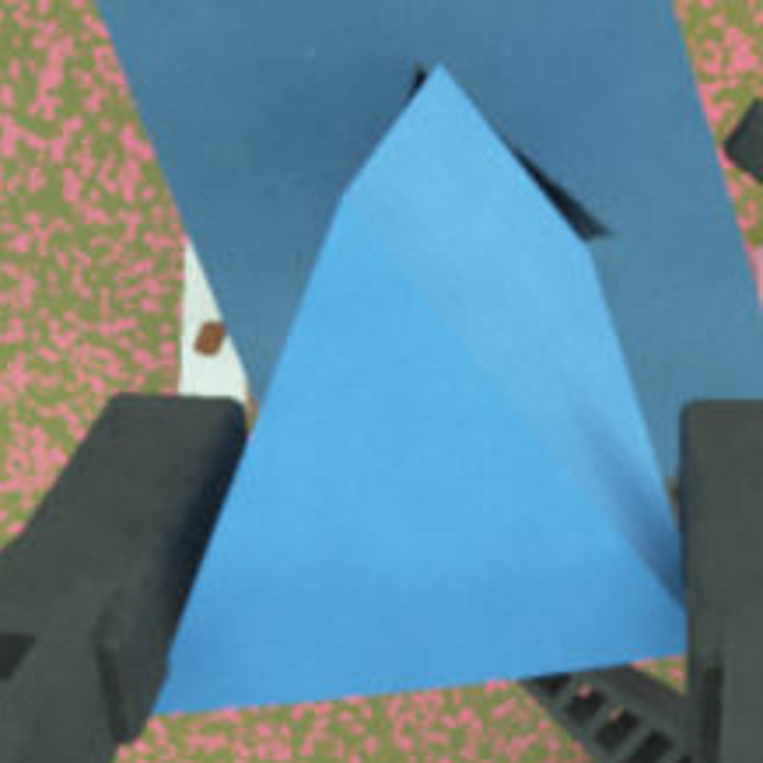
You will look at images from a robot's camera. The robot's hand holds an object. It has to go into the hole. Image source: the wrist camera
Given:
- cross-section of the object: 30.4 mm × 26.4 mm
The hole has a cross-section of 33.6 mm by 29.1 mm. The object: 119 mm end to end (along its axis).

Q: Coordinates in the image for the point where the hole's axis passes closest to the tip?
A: (465, 219)
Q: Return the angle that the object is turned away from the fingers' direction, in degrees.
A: 12°
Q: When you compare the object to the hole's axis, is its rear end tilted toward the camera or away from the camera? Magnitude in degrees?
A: Toward, 9°
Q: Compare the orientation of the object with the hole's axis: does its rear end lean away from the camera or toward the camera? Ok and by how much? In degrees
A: Toward, 9°
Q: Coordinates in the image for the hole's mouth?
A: (465, 207)
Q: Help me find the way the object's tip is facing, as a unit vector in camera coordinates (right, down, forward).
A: [0.03, -0.11, 0.99]
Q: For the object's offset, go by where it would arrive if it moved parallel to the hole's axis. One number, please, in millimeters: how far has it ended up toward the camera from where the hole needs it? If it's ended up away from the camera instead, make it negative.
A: +2.3 mm
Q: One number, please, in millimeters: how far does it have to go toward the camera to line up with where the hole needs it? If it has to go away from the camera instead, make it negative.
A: -2.3 mm
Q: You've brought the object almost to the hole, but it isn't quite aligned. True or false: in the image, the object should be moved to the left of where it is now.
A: False
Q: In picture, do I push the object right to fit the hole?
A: Yes
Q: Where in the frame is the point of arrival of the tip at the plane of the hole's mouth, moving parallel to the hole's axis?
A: (459, 190)
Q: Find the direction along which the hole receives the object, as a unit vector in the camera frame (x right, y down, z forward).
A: [0.00, -0.27, 0.96]
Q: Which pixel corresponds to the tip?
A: (460, 201)
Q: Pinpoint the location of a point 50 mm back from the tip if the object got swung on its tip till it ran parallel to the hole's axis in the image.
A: (462, 357)
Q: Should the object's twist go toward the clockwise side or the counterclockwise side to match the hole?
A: counterclockwise
